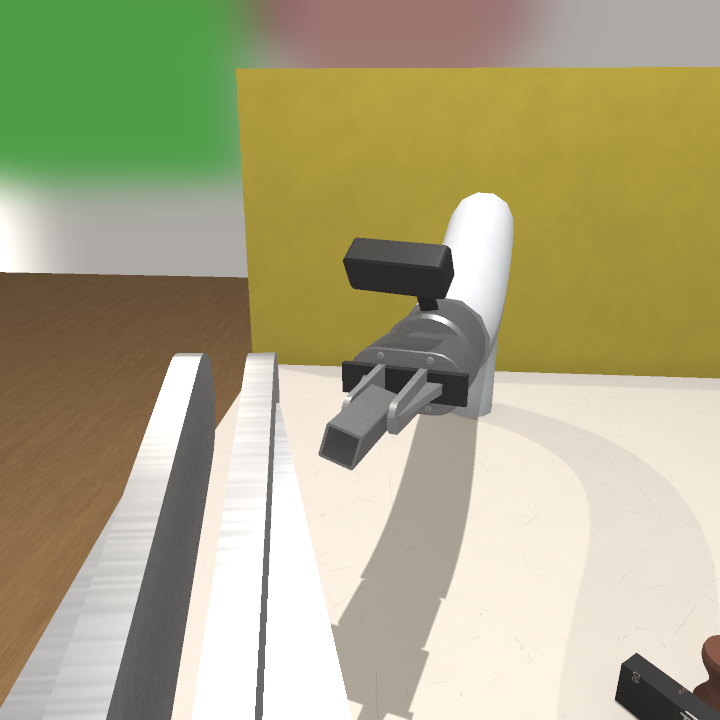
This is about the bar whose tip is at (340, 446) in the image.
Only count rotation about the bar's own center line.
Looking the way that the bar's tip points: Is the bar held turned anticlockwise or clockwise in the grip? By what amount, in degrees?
16.2 degrees anticlockwise

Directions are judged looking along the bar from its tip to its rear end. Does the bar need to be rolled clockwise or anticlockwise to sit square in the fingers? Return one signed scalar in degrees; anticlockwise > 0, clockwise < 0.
16.2

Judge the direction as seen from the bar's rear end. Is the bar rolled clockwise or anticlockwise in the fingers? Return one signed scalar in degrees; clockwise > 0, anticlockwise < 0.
-16.2
